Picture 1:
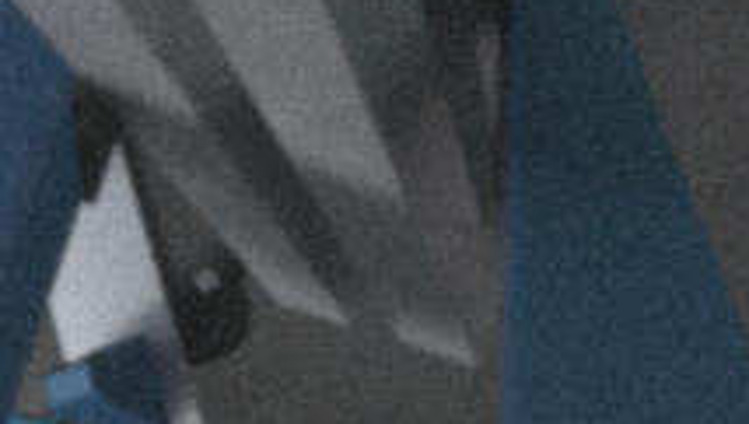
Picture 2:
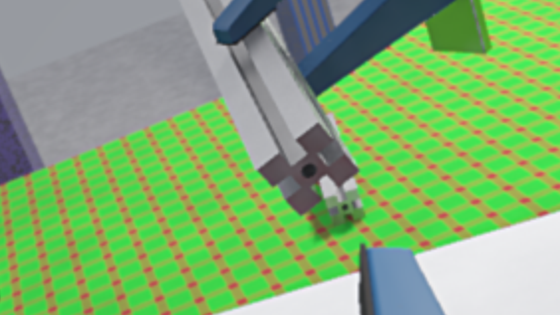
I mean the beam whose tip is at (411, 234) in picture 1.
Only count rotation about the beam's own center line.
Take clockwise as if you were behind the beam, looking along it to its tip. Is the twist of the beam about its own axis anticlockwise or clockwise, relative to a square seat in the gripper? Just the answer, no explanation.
clockwise

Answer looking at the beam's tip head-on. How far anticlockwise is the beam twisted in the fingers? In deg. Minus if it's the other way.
17.5
